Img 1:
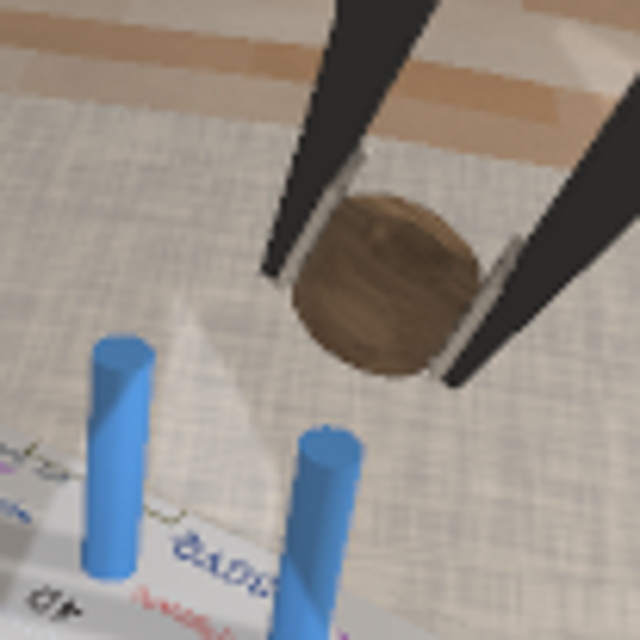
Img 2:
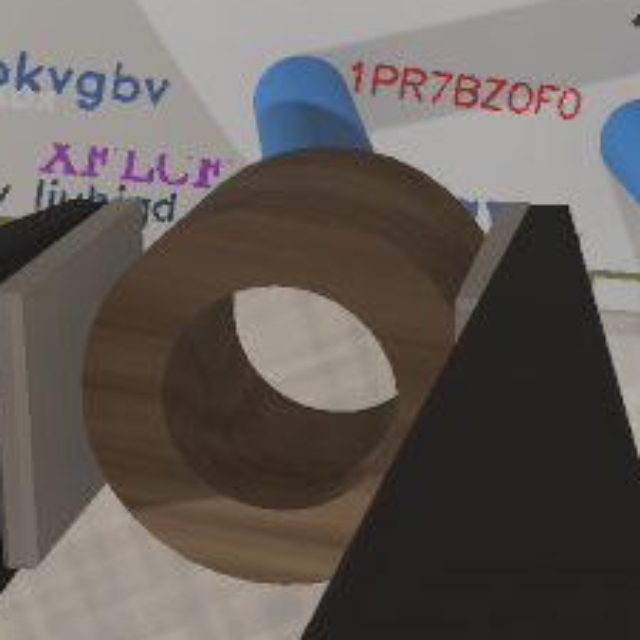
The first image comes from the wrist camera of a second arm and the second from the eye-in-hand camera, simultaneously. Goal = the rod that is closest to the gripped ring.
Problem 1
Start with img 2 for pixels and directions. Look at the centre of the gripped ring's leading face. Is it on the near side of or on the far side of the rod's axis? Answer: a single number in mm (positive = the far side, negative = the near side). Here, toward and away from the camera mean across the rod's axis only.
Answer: -5
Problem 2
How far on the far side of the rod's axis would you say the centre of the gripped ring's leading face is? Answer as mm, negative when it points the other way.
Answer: -5
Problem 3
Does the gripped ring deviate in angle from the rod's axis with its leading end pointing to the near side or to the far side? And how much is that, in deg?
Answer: 6 degrees to the far side
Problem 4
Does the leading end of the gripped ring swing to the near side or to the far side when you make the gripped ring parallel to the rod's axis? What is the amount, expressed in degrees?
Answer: 6 degrees to the near side
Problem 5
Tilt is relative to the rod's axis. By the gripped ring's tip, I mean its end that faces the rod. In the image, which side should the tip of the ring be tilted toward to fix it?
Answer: Left
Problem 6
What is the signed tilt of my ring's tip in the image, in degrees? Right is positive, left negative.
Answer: 17°
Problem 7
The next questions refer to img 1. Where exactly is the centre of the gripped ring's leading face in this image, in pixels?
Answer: (364,319)
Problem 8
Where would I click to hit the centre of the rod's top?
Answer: (331,446)
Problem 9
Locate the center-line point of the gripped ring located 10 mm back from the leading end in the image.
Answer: (394,272)
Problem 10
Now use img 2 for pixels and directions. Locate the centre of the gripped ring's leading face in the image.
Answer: (336,313)
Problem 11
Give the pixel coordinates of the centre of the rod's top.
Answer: (341,238)
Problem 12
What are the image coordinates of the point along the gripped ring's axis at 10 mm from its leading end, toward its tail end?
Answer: (299,370)
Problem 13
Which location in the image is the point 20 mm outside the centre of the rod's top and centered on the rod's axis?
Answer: (366,326)
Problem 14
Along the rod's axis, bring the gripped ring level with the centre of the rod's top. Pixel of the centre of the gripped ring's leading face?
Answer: (306,192)
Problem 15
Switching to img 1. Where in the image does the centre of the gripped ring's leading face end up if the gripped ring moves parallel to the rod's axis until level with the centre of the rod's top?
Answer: (339,466)
